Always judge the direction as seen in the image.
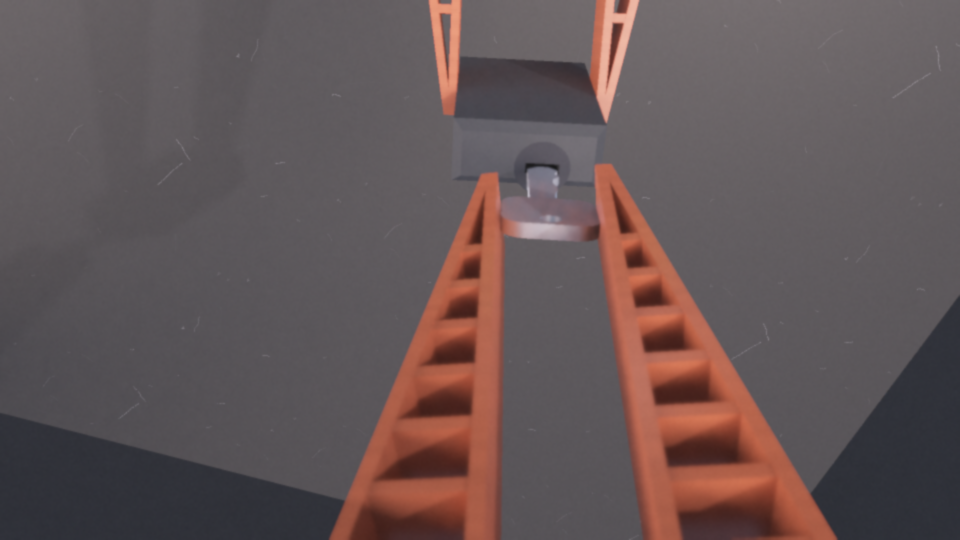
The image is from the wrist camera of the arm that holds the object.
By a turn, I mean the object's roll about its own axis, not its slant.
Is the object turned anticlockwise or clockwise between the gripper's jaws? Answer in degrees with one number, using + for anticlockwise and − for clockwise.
-9

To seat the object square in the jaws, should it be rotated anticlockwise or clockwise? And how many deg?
Anticlockwise, 9°
